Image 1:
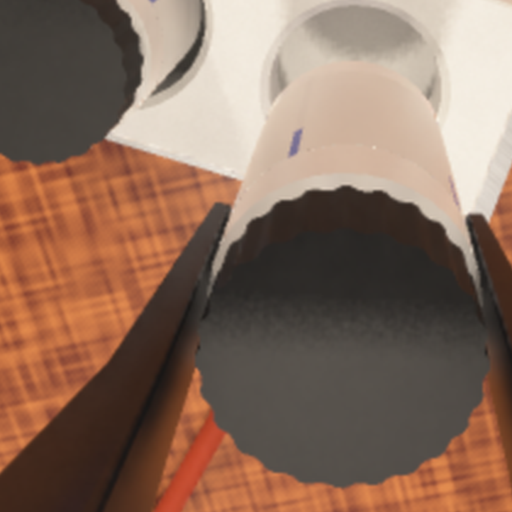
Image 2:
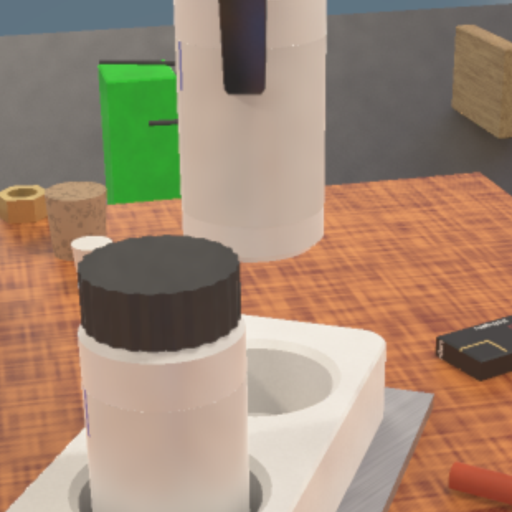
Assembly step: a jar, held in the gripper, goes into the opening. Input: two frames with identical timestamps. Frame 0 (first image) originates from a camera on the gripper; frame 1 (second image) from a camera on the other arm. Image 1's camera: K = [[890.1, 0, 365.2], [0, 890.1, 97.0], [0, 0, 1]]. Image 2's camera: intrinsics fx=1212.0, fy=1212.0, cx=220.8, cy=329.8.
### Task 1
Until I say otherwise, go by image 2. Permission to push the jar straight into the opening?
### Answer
Yes. It's lined up and straight, so guide it straight in.
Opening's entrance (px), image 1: x=355, y=93
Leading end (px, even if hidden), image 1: x=351, y=145
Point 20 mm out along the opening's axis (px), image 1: x=353, y=118
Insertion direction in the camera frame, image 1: [0.00, -0.27, 0.96]
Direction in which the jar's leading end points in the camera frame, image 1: [0.00, -0.27, 0.96]
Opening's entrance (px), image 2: x=254, y=375
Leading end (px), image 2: x=253, y=239
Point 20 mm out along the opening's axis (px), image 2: x=253, y=303
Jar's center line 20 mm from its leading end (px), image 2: x=252, y=160
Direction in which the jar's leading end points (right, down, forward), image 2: [0.02, 0.91, 0.41]
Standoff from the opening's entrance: 37 mm
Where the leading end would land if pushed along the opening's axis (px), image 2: x=255, y=375
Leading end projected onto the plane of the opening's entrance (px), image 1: x=354, y=94
